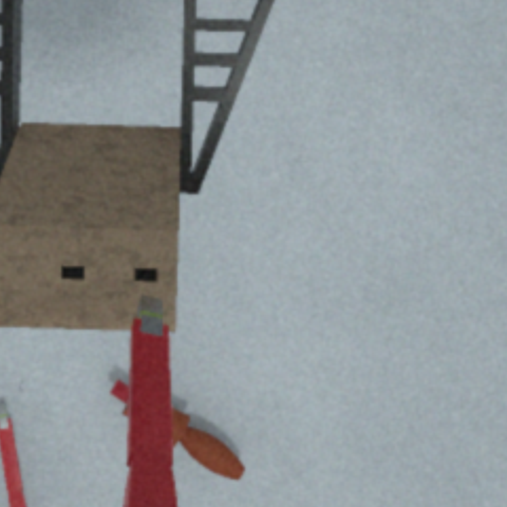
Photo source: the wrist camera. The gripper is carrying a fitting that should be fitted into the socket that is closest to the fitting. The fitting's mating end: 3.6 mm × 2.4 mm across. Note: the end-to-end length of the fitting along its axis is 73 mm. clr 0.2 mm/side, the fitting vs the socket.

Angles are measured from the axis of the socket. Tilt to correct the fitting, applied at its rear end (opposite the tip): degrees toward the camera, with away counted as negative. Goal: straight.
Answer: -2.4°
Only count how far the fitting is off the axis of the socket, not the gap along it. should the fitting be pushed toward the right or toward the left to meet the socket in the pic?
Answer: toward the left
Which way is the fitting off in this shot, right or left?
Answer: It's off to the right.
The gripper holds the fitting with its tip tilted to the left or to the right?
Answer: The tip is tilted to the left.
